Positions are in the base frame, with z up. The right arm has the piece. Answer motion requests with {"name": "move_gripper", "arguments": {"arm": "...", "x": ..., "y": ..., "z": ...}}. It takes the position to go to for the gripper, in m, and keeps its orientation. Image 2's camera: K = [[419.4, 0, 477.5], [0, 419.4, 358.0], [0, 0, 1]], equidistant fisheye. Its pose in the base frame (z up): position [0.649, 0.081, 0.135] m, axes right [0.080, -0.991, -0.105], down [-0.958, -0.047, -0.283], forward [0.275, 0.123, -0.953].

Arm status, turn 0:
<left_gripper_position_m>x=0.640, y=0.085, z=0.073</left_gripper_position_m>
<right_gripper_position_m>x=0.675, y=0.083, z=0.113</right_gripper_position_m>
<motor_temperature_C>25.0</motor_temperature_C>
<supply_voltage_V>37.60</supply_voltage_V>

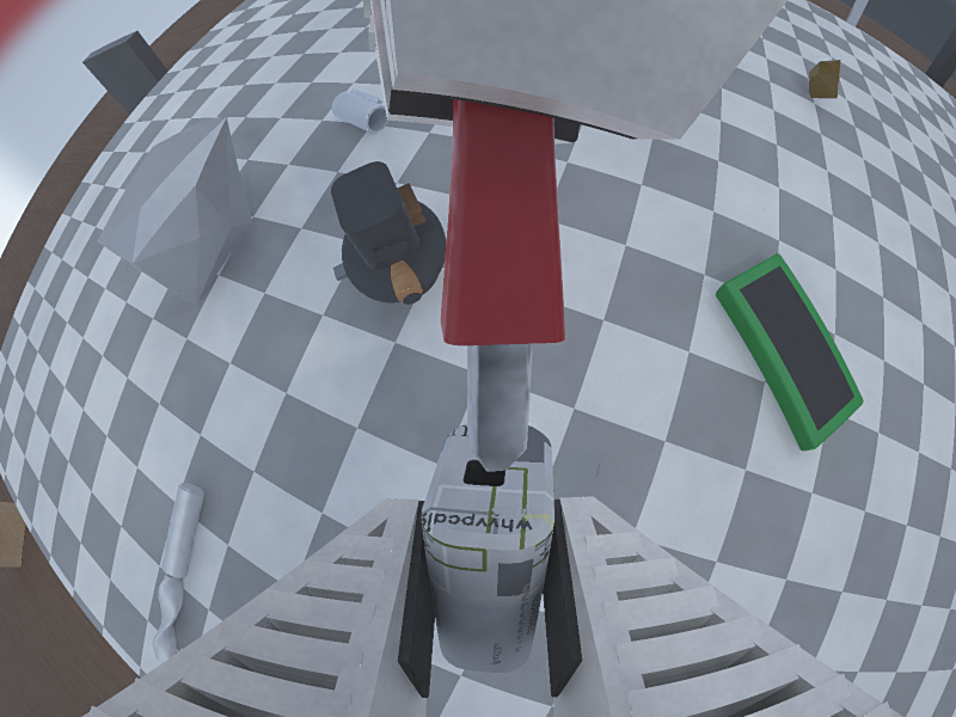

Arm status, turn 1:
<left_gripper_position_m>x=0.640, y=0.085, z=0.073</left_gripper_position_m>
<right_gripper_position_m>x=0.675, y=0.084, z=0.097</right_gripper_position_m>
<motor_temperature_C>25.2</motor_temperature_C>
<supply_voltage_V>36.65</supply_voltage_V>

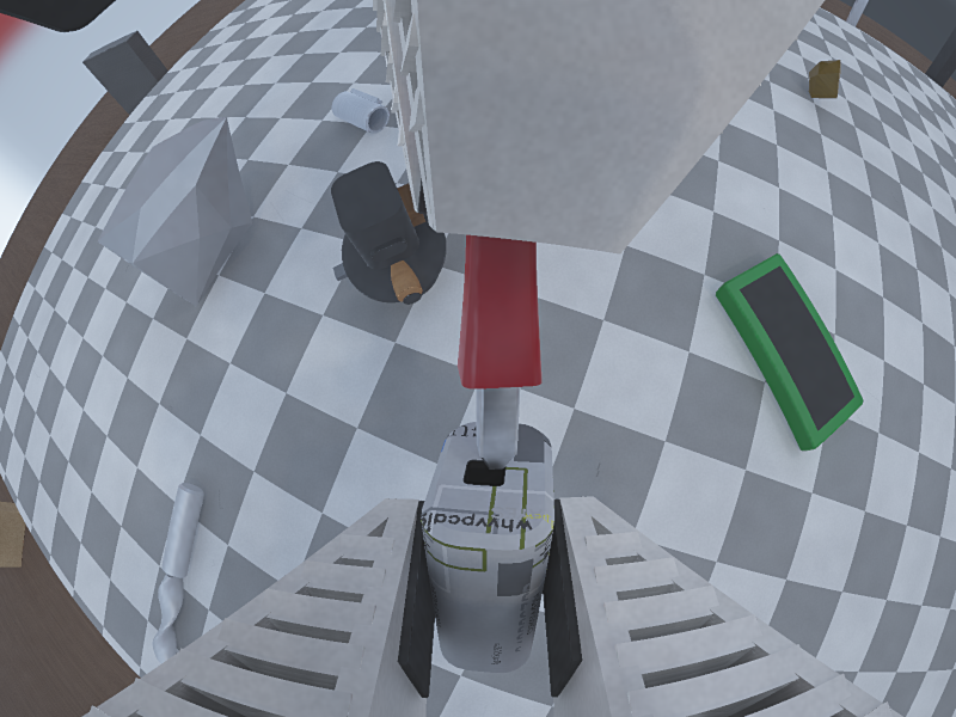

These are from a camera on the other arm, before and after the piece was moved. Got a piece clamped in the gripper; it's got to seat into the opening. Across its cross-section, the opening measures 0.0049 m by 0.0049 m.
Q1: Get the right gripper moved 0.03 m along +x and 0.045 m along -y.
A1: {"name": "move_gripper", "arguments": {"arm": "right", "x": 0.705, "y": 0.039, "z": 0.097}}
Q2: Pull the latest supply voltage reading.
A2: 36.65 V
